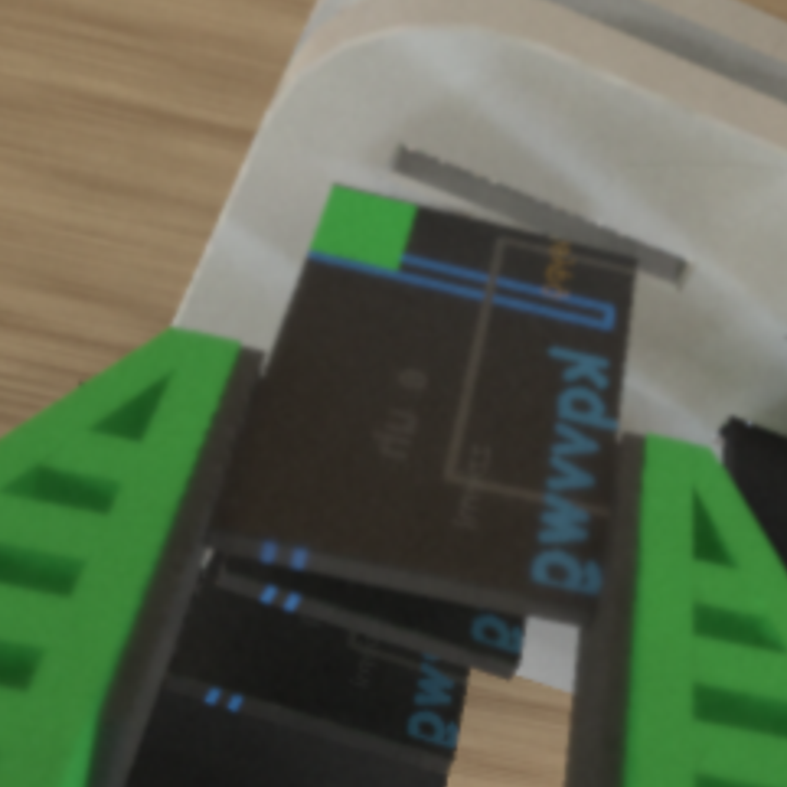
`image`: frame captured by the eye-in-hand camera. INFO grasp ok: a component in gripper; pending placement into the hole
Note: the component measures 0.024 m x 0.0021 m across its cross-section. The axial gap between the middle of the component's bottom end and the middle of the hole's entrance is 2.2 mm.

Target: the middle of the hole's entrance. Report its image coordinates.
(542, 221)

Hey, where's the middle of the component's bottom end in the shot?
(485, 229)

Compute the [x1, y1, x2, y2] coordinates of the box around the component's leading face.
[329, 180, 638, 275]

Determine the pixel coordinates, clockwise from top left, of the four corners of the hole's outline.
(402, 150), (689, 265), (674, 288), (389, 175)

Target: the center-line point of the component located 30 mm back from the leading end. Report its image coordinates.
(408, 553)

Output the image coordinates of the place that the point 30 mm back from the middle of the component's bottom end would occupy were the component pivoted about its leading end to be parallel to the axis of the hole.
(415, 538)

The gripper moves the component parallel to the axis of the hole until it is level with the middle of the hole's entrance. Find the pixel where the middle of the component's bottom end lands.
(489, 211)

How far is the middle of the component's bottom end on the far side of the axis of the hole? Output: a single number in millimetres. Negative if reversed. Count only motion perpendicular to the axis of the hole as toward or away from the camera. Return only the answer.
0.0

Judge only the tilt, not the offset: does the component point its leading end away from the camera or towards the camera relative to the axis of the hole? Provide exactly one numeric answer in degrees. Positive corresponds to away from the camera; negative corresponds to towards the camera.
-3

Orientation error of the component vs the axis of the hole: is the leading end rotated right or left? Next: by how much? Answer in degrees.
Right, 1 degree

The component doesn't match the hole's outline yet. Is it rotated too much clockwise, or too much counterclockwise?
It's rotated too much counterclockwise.

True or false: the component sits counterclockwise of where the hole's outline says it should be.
True.

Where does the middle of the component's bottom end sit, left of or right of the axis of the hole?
Left

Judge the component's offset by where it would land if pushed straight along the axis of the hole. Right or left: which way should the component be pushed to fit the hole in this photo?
It should be pushed to the right.
